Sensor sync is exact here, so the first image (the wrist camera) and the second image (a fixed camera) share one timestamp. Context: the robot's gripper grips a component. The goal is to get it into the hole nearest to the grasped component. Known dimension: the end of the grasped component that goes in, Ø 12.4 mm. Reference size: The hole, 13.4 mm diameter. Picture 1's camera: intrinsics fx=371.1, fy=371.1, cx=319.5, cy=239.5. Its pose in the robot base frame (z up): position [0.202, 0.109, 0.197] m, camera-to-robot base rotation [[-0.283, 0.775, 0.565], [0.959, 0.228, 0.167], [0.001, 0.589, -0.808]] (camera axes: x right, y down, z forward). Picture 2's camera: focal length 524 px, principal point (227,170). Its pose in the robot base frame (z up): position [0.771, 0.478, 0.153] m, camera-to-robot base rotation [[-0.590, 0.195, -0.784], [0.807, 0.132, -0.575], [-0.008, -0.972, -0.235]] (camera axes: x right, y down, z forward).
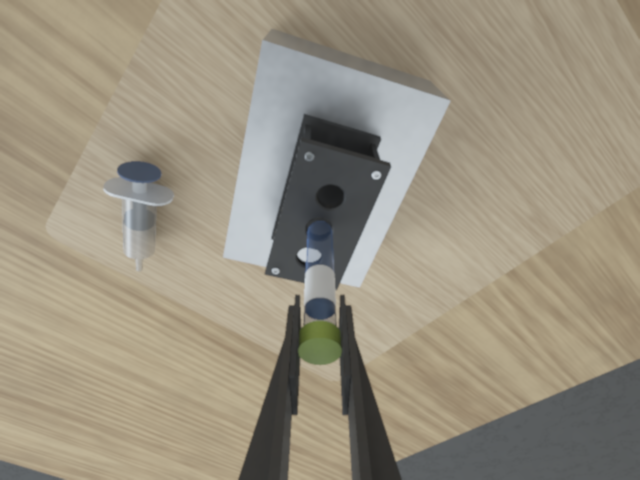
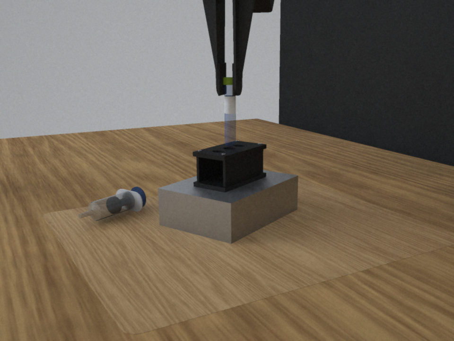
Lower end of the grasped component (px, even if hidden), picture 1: (319,226)
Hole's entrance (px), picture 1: (319,229)
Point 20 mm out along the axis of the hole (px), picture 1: (319,253)
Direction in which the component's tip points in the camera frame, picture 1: [0.00, -0.59, 0.81]
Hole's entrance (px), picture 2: (229,148)
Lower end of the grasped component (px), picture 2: (230,146)
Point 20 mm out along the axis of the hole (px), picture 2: (229,130)
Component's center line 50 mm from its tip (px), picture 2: (230,101)
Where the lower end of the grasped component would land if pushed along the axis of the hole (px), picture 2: (230,147)
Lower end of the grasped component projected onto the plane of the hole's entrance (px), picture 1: (319,225)

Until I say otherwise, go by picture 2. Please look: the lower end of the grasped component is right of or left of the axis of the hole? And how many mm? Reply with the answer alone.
Right, 1.3 mm

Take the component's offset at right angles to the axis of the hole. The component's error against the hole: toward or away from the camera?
Away

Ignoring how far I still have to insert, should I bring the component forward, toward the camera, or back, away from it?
I should bring it forward.
